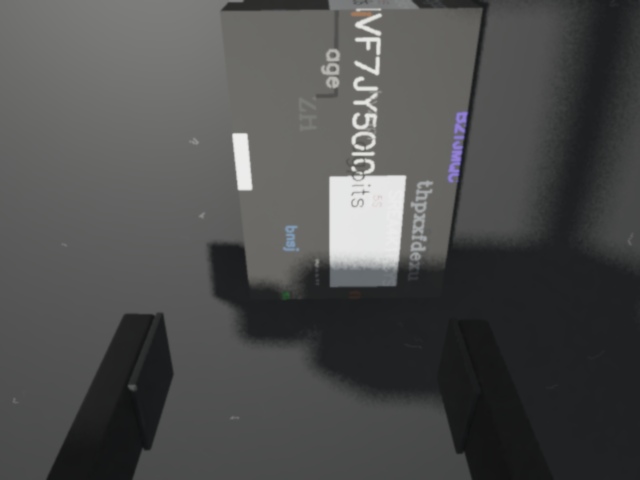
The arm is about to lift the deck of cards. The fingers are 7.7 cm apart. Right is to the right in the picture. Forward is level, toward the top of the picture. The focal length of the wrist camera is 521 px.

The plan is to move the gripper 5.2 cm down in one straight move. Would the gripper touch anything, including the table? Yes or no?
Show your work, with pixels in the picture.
Path of the gripper's tip: (306, 346) to (308, 245)
Height above the table: 4.6 cm to -0.5 cm
After 3.0 cm, a finger hits the deck of cards at (434, 257).
Answer: Yes

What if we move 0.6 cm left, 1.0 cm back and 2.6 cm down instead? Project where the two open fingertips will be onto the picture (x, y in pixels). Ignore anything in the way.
(173, 311) and (404, 315)
